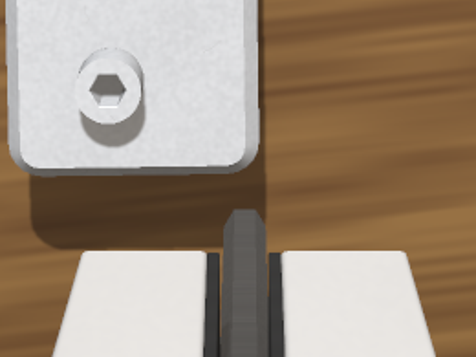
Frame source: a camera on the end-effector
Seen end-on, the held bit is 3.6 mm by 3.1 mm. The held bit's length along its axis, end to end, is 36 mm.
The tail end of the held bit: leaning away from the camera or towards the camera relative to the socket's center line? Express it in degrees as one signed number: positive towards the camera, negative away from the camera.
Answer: -4
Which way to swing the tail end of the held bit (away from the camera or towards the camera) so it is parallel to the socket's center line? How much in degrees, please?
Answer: 4 deg towards
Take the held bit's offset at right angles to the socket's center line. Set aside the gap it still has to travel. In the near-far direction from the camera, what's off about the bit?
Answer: It's too near the camera.
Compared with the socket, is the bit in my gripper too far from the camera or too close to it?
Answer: It's too close to the camera.
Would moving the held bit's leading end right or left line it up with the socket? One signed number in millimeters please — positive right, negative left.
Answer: -15.4
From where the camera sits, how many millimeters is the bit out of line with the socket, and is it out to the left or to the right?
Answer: 15.4 mm, to the right
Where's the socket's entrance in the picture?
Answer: (107, 91)
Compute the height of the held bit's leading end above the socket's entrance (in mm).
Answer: 41.8
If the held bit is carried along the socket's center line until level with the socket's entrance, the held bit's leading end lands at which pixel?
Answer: (244, 67)
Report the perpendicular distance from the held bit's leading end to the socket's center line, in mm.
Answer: 16.2
